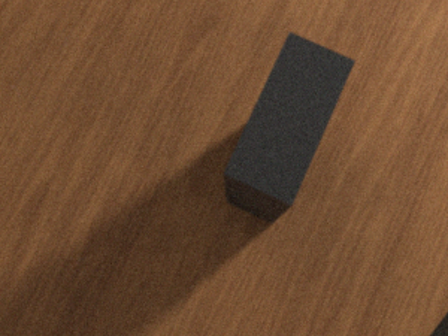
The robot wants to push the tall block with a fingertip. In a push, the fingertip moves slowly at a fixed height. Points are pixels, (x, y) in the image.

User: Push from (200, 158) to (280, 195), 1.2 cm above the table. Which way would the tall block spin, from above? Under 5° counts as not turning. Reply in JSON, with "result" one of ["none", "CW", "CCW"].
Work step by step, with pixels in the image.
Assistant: In the image, it goes mostly right.
The center of mass is at (279, 144). Projected to the push's height, it's at (273, 160).
The push's line passes below the center of mass.
Pushing right, below the center of mass, turns it counterclockwise.
Answer: {"result": "CCW"}
